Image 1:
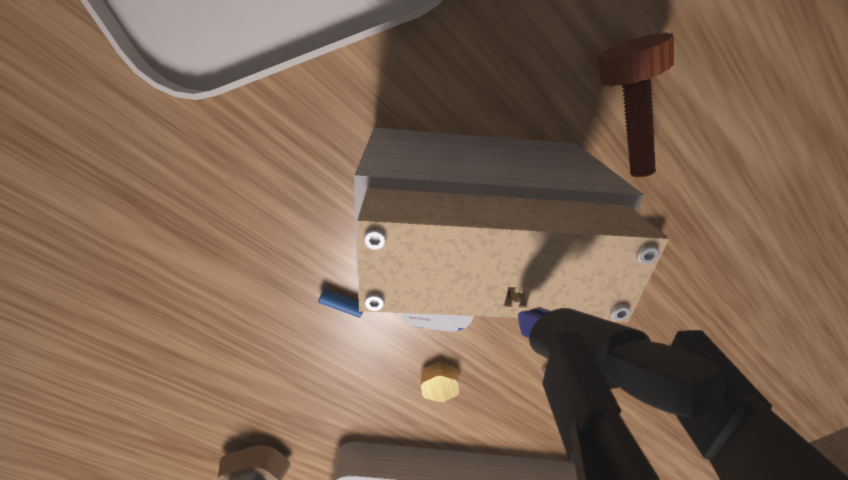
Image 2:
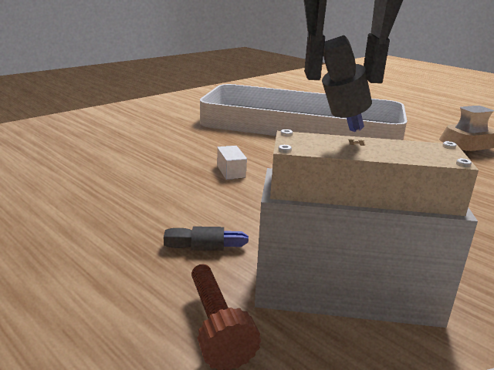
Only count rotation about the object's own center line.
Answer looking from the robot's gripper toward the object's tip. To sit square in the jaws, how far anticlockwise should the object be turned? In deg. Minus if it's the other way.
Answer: -5
